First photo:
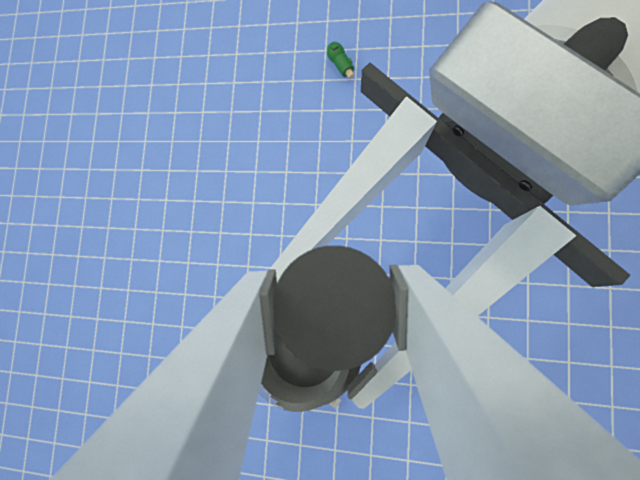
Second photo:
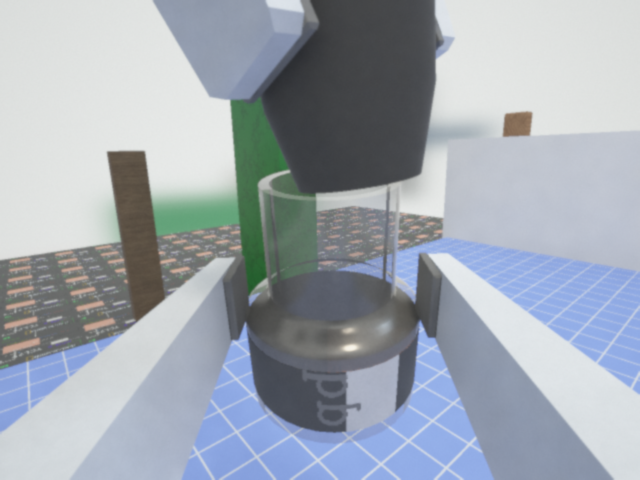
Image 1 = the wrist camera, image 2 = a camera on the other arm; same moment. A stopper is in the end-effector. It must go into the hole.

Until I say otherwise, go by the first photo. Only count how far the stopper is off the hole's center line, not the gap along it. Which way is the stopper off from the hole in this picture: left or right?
right

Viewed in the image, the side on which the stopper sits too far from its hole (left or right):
Right
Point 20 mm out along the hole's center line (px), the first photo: (290, 362)
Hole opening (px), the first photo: (297, 354)

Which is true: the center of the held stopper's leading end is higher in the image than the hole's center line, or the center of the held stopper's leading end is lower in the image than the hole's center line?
Higher

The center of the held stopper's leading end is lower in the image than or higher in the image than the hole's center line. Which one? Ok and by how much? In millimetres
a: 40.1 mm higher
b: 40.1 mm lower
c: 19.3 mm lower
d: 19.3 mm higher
d
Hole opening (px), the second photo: (329, 180)
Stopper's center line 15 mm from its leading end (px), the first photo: (333, 300)
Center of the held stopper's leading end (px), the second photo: (358, 180)
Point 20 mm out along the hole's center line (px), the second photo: (327, 91)
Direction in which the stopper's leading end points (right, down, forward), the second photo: [0.16, 0.95, 0.26]
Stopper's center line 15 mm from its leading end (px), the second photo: (347, 93)
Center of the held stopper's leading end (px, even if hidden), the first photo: (333, 294)
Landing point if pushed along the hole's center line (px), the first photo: (333, 295)

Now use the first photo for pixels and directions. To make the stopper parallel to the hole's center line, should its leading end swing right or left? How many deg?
0°
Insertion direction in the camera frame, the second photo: [0.03, 0.92, 0.39]

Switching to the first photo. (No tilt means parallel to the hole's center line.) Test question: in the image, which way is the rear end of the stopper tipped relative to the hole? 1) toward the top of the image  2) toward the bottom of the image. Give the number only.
2
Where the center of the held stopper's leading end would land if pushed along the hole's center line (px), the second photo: (358, 207)

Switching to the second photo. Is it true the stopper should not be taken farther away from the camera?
No

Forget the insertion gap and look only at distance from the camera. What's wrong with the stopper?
Too close to the camera.

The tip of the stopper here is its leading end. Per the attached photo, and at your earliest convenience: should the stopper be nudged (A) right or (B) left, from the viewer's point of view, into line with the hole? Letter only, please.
B

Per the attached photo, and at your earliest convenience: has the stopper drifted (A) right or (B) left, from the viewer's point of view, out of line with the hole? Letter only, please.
A
